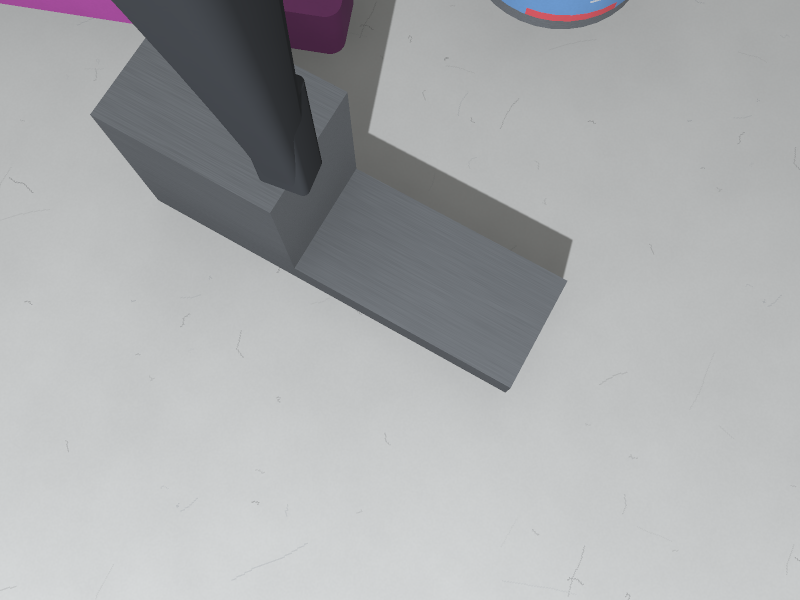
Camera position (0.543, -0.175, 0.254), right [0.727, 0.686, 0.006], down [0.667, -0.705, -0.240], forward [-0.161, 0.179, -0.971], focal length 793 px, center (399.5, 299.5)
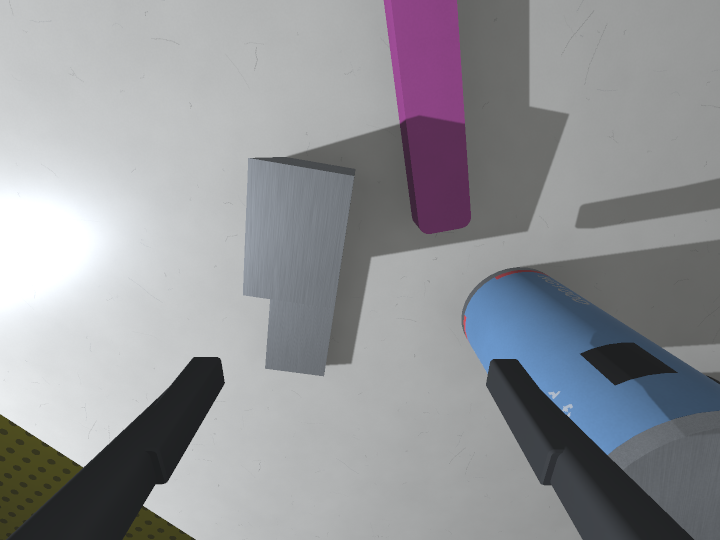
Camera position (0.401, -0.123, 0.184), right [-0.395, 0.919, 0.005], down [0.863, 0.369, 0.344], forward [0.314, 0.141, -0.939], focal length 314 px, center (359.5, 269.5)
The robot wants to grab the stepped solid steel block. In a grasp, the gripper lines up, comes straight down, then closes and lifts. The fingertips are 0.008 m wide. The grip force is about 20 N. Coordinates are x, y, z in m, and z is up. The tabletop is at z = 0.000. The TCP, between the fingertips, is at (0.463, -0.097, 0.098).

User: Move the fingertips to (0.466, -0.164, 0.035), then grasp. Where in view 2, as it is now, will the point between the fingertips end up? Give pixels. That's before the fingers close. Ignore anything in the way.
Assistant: (228, 249)

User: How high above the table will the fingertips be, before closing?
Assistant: 0.035 m

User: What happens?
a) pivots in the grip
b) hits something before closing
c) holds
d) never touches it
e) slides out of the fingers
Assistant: b

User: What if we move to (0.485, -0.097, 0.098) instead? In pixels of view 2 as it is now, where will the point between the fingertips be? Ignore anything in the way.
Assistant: (331, 419)

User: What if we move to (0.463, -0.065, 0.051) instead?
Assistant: (417, 330)
